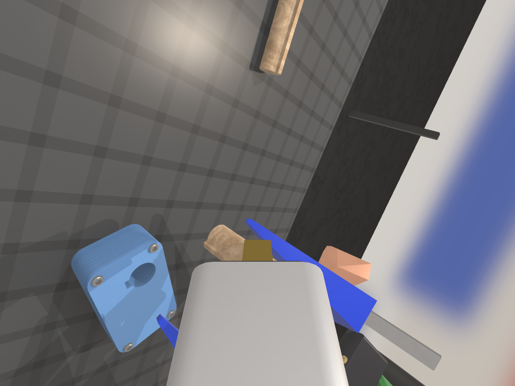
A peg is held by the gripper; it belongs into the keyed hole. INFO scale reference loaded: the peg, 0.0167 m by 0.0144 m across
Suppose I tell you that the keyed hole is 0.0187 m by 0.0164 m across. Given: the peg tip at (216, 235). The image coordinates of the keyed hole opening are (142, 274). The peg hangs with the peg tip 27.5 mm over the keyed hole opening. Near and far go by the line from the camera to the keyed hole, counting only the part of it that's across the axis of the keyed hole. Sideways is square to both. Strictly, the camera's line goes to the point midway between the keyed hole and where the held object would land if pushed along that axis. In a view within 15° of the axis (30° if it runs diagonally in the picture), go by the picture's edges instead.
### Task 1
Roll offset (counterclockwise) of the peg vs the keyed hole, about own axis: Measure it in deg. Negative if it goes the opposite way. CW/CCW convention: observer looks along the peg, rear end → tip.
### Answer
2
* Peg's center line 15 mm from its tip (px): (235, 248)
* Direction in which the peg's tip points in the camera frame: [-0.74, -0.39, 0.55]
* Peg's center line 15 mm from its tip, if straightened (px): (235, 248)
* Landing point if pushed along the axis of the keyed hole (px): (187, 214)
